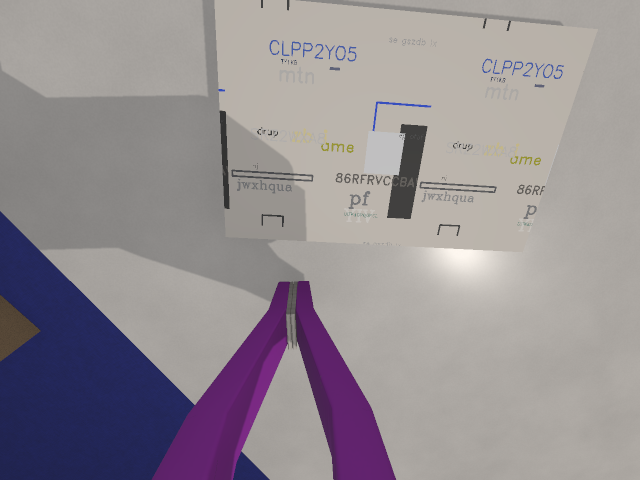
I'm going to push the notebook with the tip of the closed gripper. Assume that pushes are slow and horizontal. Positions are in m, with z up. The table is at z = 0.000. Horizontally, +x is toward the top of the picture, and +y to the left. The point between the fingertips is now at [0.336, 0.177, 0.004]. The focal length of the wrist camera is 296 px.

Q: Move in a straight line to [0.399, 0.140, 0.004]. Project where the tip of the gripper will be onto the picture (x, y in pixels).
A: [372, 169]

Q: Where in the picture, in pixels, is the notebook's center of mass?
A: [389, 142]

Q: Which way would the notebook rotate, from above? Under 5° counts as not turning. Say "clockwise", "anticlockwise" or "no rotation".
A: no rotation
